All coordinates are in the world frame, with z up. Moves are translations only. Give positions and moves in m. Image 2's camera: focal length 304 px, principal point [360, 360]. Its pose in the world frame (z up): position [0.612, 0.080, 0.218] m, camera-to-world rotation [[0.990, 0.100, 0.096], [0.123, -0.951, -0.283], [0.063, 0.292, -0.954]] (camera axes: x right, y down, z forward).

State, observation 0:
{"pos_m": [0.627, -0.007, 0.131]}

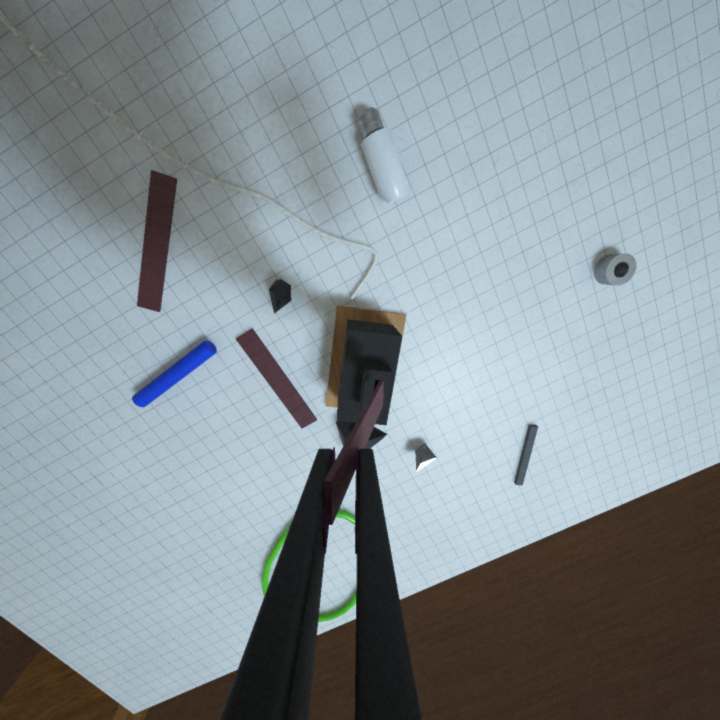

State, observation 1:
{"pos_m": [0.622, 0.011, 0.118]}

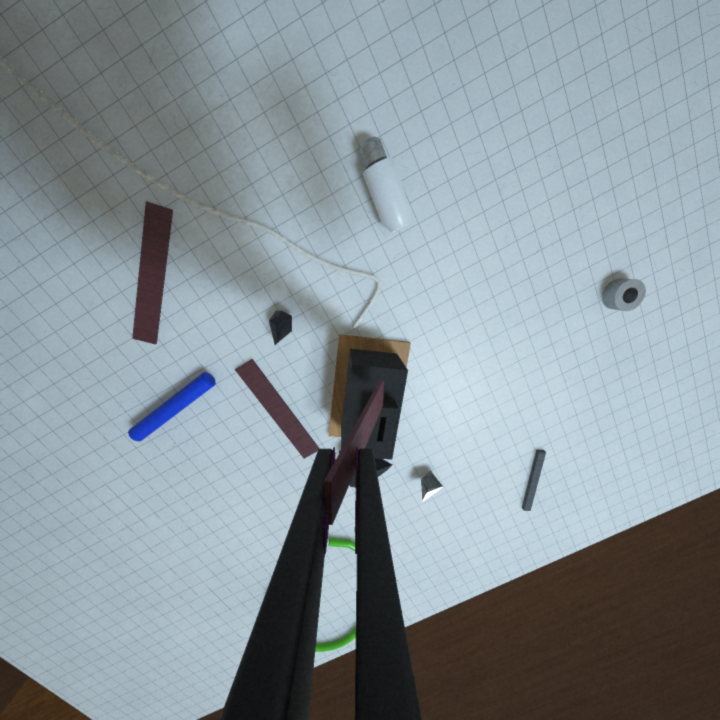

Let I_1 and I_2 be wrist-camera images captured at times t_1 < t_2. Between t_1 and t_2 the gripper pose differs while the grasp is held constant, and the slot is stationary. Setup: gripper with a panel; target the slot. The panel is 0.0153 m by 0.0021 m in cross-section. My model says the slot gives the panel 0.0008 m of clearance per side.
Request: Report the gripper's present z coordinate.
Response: 0.118
